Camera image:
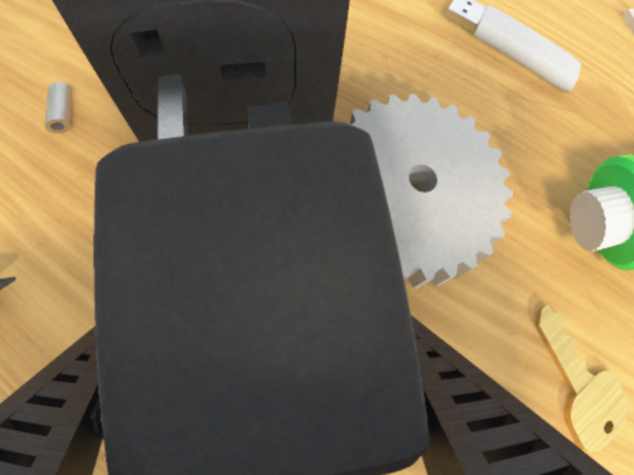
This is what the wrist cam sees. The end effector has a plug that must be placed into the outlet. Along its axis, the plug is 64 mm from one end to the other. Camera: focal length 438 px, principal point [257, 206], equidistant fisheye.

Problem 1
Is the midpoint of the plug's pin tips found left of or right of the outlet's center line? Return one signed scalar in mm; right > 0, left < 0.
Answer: 5

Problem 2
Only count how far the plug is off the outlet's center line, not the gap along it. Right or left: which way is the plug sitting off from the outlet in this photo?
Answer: right

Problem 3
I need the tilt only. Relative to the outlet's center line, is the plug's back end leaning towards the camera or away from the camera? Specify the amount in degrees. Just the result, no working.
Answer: 1° towards

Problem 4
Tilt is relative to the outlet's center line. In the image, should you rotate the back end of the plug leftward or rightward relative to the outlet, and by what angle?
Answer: Leftward, 6°

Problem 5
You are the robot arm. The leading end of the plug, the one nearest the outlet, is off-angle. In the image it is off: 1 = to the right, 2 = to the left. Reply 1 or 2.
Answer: 2

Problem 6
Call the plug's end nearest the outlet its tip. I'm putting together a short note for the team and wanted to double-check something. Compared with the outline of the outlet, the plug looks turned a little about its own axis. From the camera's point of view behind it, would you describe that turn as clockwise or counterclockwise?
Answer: Clockwise

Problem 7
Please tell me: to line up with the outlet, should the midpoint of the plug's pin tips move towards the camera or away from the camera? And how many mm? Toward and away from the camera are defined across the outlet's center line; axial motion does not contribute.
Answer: 0 mm

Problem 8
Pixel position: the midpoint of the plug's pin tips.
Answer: [229, 111]

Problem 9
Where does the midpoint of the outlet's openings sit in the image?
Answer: [207, 73]

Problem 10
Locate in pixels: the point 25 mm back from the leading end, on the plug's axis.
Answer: [242, 231]

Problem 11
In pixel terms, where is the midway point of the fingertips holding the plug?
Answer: [258, 326]

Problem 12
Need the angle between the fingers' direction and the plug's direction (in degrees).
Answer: 49

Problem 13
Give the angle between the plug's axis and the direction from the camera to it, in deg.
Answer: 56

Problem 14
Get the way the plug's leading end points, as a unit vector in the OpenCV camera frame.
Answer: [-0.12, -0.93, 0.36]

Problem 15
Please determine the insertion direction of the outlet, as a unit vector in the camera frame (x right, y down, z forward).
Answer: [-0.01, -0.94, 0.35]

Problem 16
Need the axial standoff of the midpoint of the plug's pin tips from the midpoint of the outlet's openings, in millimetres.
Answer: 9

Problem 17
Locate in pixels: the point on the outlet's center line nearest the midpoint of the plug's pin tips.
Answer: [205, 110]

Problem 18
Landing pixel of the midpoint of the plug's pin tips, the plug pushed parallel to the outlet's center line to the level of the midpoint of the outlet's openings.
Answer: [230, 75]

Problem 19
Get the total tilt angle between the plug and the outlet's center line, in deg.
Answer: 6
